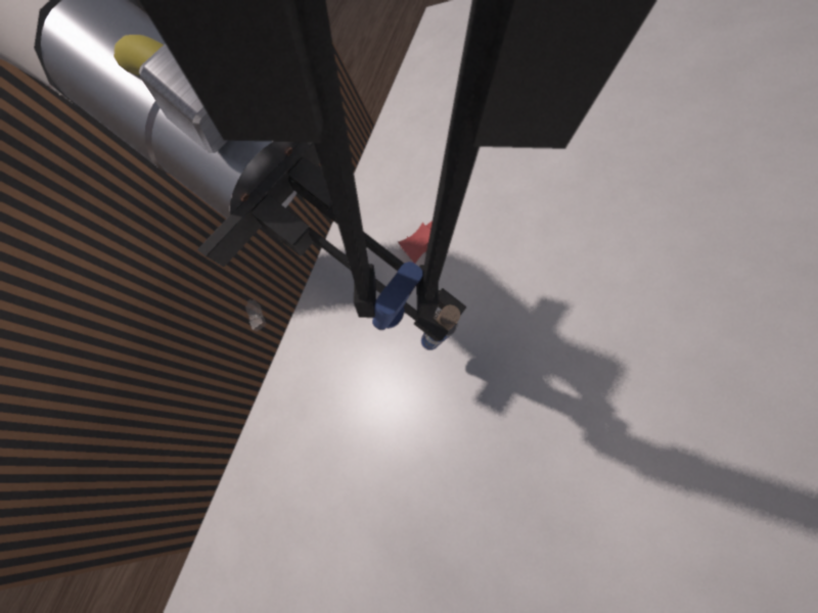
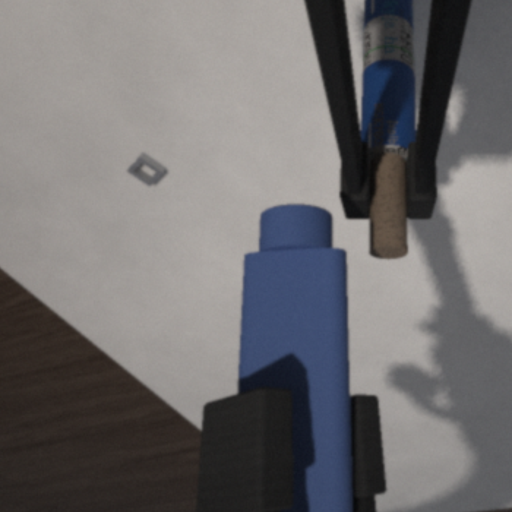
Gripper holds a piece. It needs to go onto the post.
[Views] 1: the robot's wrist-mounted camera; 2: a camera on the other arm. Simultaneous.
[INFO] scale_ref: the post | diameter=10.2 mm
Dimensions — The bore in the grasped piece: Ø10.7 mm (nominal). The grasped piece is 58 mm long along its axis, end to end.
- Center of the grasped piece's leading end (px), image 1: (387, 314)
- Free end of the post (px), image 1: (450, 314)
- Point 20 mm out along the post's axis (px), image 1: (456, 306)
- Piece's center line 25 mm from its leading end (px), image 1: (391, 304)
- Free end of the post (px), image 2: (388, 252)
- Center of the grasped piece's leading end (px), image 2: (296, 215)
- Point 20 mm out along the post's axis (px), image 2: (388, 330)
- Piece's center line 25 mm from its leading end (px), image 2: (295, 336)
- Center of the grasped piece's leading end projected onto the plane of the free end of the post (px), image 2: (297, 211)
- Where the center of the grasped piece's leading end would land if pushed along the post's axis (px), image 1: (387, 314)
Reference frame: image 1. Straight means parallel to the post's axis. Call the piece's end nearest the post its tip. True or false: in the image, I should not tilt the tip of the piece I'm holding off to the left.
True
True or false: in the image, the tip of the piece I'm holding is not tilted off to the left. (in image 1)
False
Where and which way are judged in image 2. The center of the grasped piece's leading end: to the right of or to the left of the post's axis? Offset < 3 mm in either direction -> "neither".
Left
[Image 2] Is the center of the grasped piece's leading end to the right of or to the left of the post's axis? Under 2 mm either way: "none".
Left
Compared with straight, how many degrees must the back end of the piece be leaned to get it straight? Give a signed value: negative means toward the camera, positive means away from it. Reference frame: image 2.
-5°
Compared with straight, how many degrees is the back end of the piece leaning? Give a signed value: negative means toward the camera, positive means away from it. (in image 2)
+5°
